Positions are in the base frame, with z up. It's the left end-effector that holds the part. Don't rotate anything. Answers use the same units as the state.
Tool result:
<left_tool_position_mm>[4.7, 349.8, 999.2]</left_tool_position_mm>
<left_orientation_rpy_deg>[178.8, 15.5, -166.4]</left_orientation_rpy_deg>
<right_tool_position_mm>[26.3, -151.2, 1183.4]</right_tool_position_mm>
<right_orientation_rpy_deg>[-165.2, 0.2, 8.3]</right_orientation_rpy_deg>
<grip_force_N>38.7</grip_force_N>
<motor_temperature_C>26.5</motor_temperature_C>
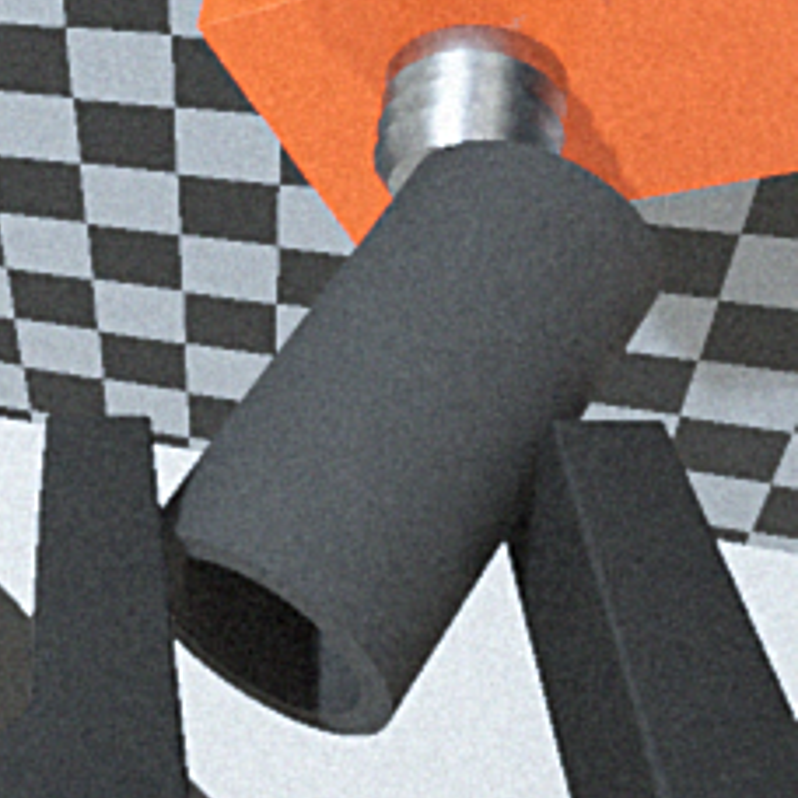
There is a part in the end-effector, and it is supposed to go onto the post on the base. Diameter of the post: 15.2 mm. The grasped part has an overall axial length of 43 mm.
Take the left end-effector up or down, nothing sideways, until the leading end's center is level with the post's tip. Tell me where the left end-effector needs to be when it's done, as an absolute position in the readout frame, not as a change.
[4.7, 349.8, 990.4]

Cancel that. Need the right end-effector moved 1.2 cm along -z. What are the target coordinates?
[26.3, -151.2, 1171.4]
